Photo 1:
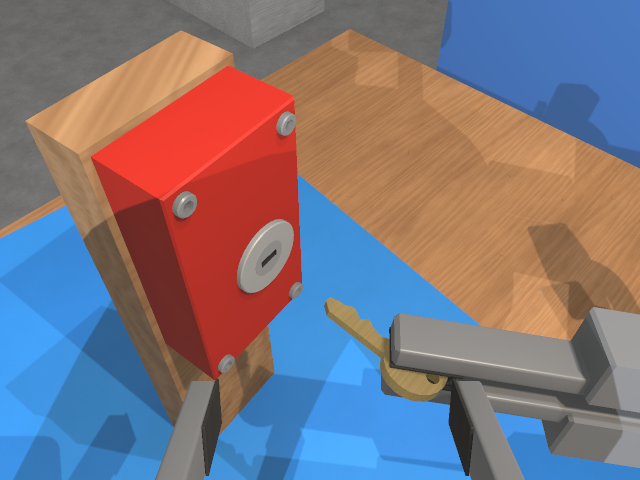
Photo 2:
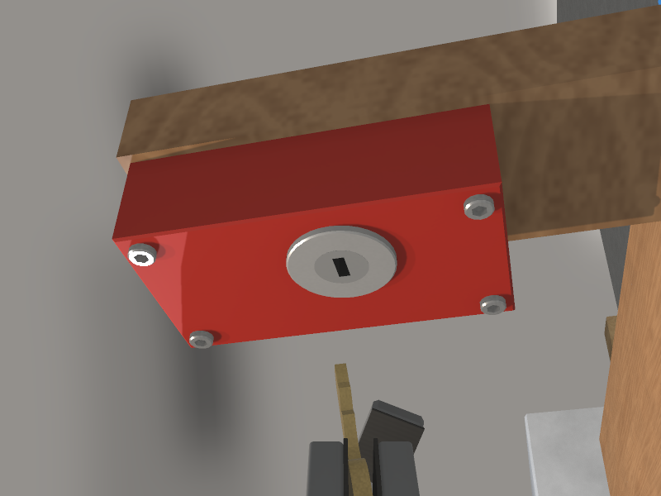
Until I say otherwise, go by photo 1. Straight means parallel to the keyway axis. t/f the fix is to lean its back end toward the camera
true
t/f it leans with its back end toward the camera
false
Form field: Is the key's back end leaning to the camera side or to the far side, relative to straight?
The back end leans 6° to the far side.
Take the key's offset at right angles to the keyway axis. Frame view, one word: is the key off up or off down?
down
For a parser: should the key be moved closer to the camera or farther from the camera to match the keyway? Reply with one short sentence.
It should be moved farther from the camera.
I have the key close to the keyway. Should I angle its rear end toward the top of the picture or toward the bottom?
Top
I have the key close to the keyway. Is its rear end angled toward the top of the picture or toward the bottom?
Bottom
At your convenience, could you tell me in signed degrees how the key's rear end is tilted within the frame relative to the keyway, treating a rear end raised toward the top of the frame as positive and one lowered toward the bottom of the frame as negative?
-6°
